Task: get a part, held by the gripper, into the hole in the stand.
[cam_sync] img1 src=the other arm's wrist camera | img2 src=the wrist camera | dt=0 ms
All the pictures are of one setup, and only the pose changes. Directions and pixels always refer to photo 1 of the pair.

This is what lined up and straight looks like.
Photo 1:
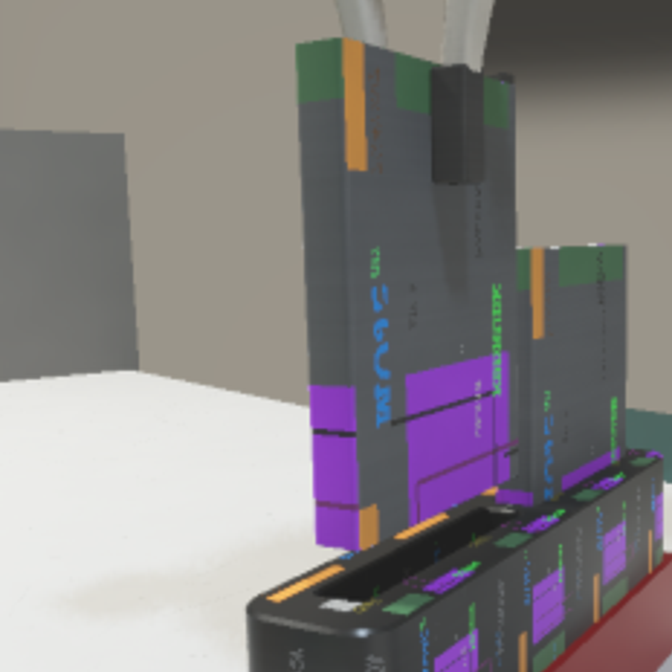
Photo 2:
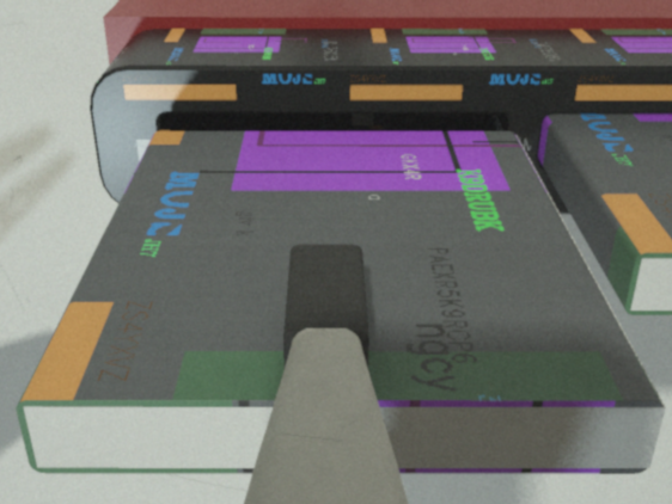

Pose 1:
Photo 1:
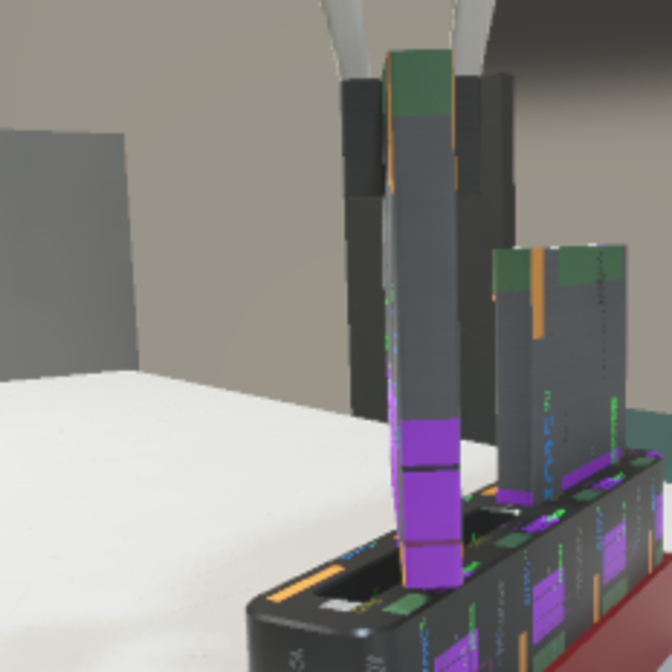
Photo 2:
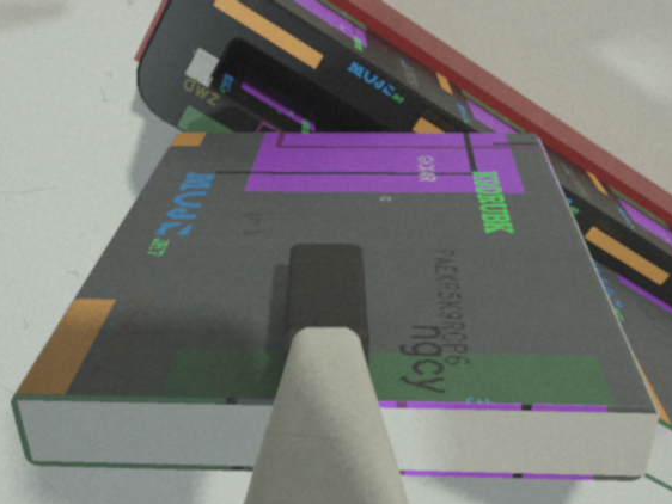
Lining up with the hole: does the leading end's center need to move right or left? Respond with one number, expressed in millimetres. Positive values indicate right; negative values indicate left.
2.0
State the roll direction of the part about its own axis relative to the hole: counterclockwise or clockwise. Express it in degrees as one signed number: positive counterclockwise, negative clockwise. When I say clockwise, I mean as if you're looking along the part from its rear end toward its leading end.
33
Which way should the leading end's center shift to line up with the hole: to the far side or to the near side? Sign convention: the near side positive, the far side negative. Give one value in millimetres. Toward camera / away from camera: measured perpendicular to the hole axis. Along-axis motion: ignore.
-5.3
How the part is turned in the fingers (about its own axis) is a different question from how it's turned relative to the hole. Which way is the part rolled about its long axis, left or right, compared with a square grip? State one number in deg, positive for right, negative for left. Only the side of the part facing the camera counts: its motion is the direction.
1
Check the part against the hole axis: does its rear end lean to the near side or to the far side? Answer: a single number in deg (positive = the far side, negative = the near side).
-3
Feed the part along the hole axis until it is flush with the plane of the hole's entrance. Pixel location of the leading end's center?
(422,554)
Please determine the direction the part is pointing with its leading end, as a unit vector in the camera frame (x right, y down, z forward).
[0.03, 0.98, 0.21]

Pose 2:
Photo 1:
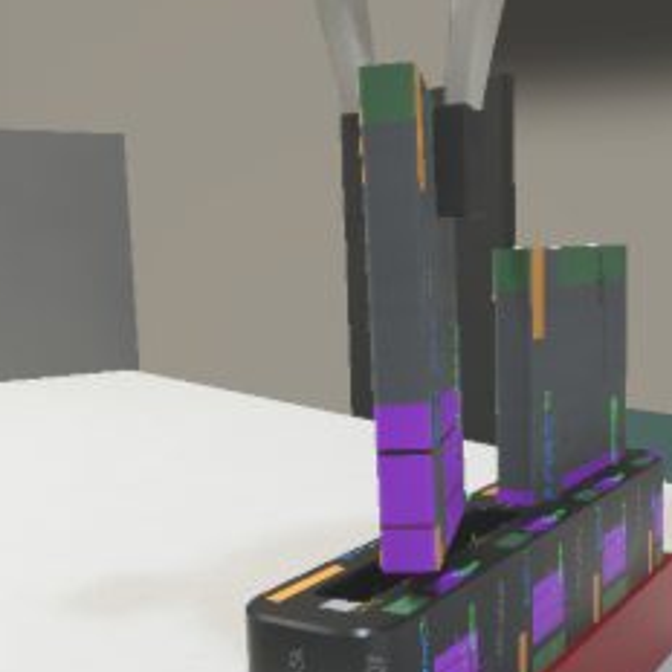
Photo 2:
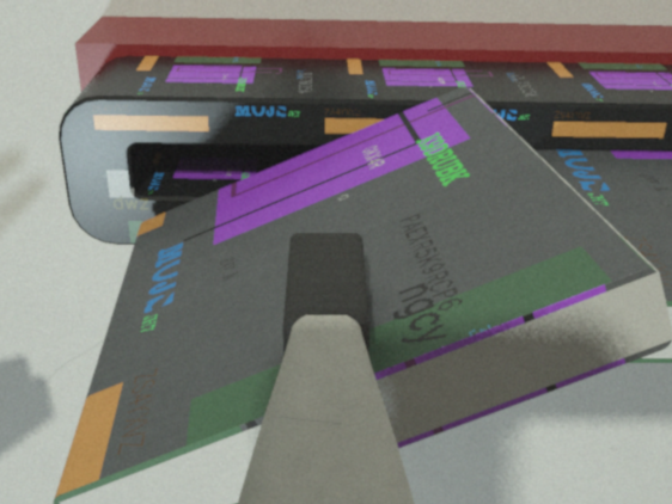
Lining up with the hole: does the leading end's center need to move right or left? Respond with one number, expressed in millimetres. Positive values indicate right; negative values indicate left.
-0.1
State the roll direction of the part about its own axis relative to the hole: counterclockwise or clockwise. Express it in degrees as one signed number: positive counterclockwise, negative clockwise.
23
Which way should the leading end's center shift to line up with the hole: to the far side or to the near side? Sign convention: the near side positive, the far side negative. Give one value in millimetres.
0.2
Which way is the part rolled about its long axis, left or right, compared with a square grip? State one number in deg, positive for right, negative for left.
22
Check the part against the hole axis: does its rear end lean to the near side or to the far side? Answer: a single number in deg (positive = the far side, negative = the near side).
5
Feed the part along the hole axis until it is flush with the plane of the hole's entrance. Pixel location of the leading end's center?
(430,547)
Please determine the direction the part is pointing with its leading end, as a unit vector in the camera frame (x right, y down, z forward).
[0.05, 1.00, 0.07]

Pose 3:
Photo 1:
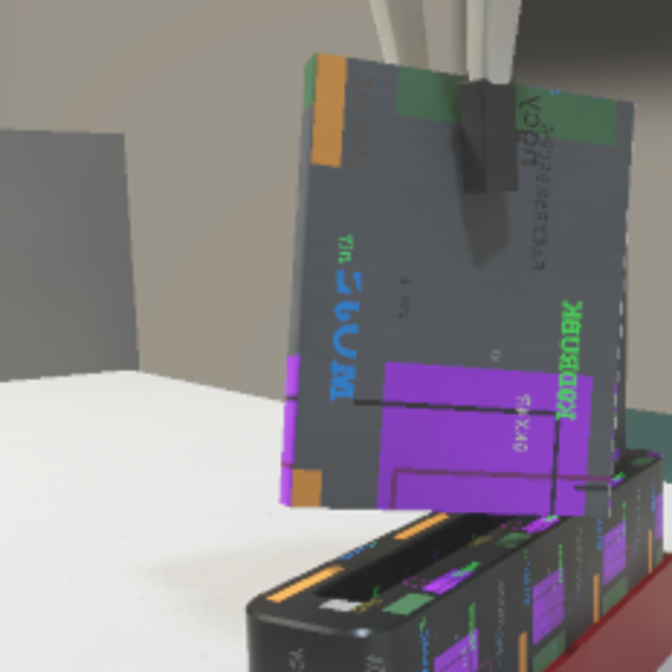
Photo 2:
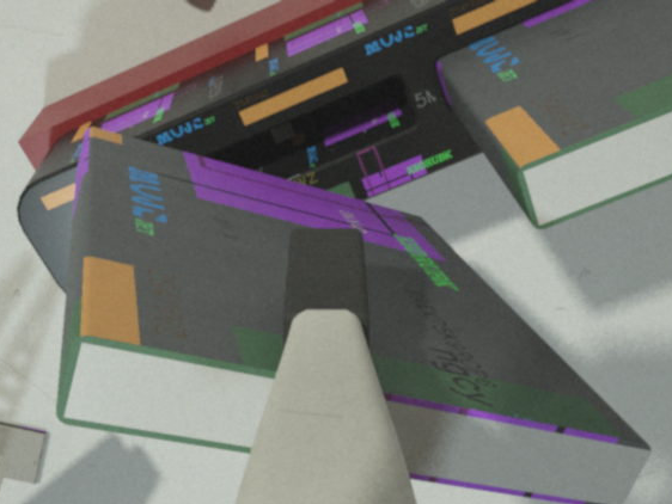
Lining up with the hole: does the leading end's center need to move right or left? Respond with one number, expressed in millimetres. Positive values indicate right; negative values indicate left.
-4.4
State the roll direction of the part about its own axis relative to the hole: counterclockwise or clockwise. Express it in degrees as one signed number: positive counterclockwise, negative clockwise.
-42
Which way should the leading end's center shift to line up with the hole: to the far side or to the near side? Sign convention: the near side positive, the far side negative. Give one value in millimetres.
-1.2
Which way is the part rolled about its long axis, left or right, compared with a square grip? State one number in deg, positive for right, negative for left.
-20
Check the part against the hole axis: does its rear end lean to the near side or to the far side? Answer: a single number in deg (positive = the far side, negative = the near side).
8
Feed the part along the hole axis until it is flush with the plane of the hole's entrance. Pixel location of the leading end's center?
(449,548)
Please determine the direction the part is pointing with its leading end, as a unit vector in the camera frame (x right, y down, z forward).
[-0.06, 1.00, 0.01]

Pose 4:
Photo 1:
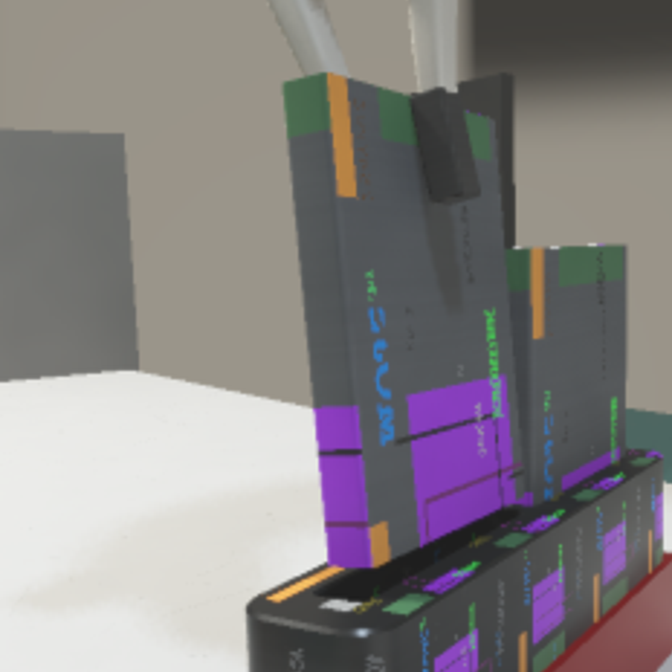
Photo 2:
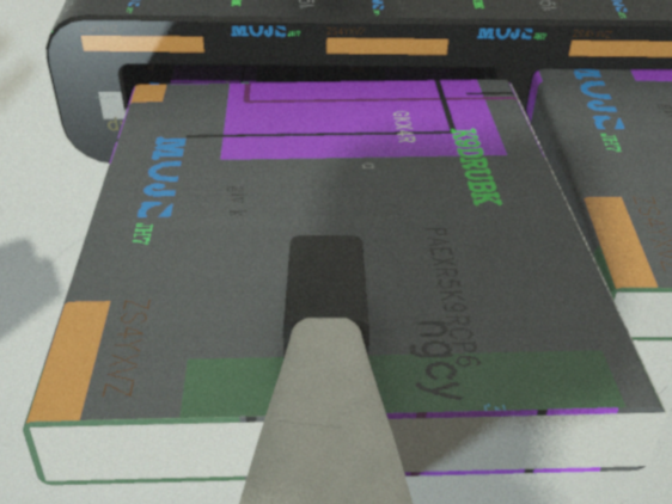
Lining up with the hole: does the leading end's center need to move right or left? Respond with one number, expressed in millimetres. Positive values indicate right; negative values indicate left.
-2.0
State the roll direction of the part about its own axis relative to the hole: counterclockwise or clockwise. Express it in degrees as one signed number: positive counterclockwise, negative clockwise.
1
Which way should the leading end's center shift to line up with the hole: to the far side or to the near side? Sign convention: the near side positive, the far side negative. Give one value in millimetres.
2.2
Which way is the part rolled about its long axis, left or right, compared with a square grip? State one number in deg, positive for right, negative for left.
0
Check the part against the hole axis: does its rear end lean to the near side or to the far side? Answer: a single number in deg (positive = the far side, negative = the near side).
4
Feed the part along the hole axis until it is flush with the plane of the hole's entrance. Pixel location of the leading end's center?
(438,544)
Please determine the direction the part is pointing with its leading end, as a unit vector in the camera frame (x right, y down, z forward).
[0.09, 0.99, 0.08]
